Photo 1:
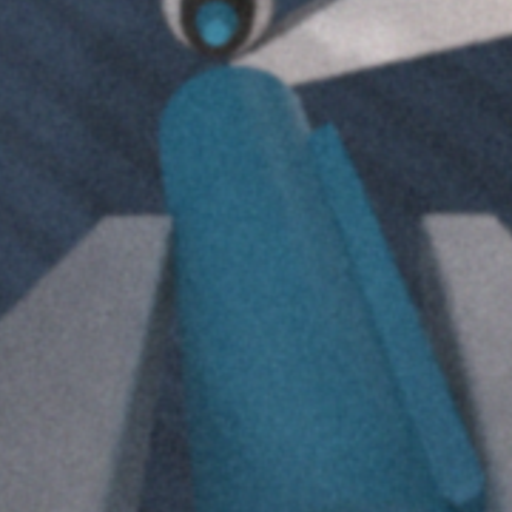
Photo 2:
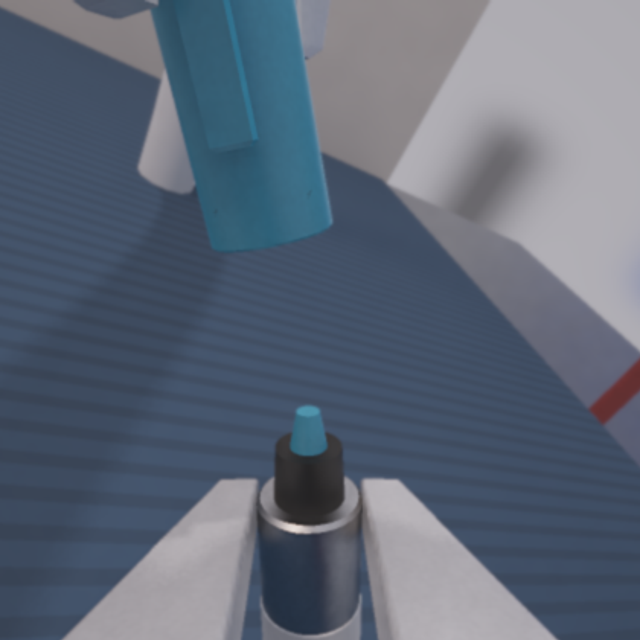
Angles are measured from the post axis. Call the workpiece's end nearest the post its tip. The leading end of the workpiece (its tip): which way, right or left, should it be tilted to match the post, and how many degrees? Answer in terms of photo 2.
Left, 10°
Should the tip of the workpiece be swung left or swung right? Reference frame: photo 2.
It should be swung left.
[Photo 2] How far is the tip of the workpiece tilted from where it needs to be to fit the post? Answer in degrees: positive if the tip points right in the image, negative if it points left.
+10°
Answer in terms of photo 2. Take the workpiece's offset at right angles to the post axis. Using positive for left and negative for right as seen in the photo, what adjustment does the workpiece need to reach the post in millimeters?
-4 mm
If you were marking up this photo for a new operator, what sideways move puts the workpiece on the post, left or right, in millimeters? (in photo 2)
Right, 4 mm
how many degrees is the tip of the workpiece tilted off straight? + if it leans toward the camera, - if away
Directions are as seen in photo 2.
-2°
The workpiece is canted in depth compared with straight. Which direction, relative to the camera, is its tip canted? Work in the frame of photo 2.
Away from the camera
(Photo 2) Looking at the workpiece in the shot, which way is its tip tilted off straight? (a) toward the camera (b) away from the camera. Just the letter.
b
